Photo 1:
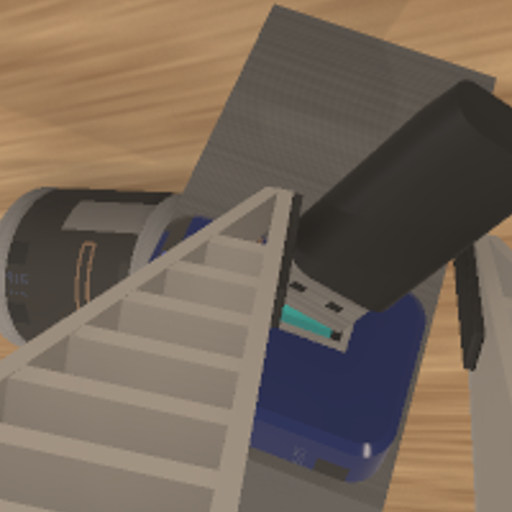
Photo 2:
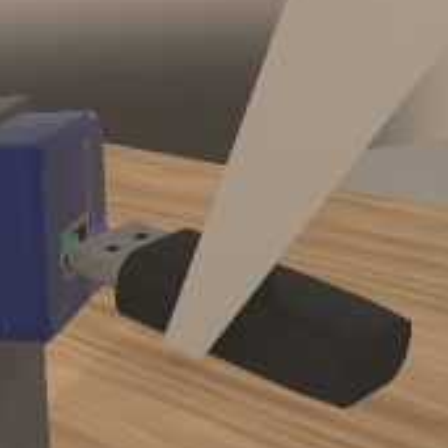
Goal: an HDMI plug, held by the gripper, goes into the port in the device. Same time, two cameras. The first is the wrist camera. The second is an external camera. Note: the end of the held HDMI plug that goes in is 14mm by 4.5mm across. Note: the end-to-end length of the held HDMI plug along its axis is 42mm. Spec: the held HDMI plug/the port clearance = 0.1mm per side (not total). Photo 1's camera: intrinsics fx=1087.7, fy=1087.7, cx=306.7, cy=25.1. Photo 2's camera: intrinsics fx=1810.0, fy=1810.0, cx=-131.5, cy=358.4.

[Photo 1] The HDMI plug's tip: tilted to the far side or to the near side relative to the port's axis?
near side

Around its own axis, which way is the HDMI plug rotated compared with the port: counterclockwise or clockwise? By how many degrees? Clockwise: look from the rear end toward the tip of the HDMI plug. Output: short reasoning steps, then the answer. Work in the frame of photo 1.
Across its tip, its midline runs from [258, 276] to [339, 321]
Matched to the port, that would run from [259, 270] to [338, 327]
So it's rolled about 9° counterclockwise
=> counterclockwise, 9 degrees

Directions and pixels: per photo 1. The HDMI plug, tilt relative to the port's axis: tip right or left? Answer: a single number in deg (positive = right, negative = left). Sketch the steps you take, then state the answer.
Tip at [299, 299]
30 mm back along its center line: [441, 182]
If it were straight, that would be at [331, 180]
The difference has a component of 108.9 px right
At about 8.28 px/mm, that's 108.9 / 8.28 = 13.2 mm
Its rear end leans asin(13.2 / 30) = 26° that way, so its tip points left
=> -26
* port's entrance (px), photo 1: [296, 310]
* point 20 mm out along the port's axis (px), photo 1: [316, 238]
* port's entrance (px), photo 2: [75, 247]
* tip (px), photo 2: [99, 247]
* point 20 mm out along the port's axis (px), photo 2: [225, 245]
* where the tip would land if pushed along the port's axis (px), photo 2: [75, 247]
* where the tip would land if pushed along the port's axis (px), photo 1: [296, 310]

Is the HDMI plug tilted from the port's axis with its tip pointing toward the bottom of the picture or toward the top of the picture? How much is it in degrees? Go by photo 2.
up, 20 degrees

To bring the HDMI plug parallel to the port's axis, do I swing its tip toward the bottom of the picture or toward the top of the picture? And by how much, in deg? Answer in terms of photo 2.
down, 20 degrees
